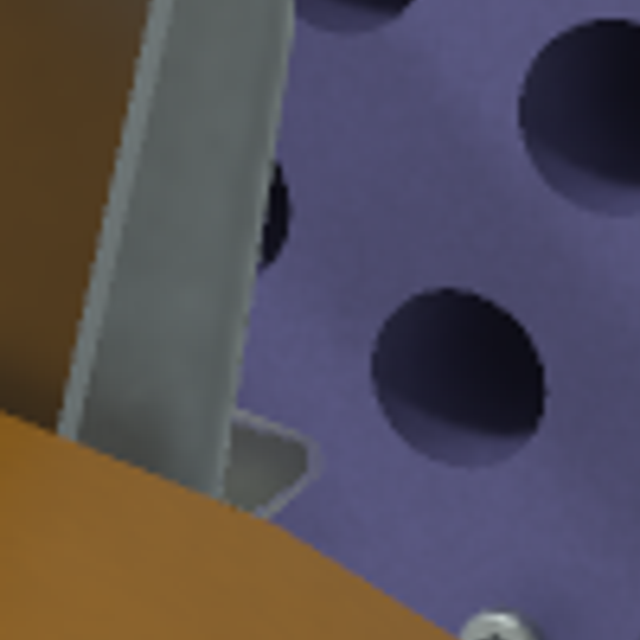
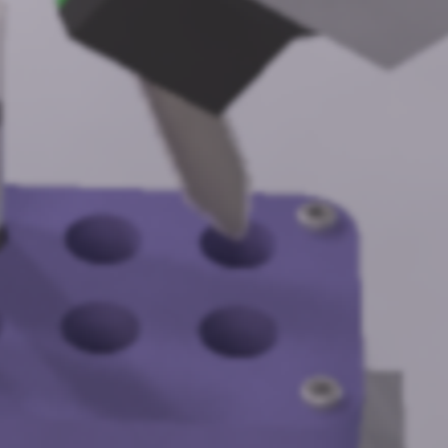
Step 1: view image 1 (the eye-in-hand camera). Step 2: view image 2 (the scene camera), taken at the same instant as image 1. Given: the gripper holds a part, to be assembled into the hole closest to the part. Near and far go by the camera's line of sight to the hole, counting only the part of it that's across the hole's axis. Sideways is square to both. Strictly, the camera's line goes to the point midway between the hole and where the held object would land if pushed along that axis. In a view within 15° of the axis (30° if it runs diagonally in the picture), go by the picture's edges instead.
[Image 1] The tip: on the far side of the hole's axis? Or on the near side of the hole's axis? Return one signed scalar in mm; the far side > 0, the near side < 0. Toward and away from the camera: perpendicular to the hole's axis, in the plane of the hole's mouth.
0
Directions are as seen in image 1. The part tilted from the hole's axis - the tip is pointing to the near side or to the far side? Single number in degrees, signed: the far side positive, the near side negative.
-11
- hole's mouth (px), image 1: x=457, y=379
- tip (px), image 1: x=307, y=457
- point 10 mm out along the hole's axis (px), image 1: x=371, y=435
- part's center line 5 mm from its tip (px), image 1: x=232, y=470
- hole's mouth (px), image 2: x=238, y=332
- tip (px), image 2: x=238, y=233
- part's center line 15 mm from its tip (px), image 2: x=200, y=144
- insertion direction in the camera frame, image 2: [-0.02, 0.68, 0.73]
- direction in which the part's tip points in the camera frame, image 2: [0.33, 0.61, 0.72]
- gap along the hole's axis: 16 mm
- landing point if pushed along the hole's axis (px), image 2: x=231, y=331
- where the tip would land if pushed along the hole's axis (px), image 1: x=445, y=368
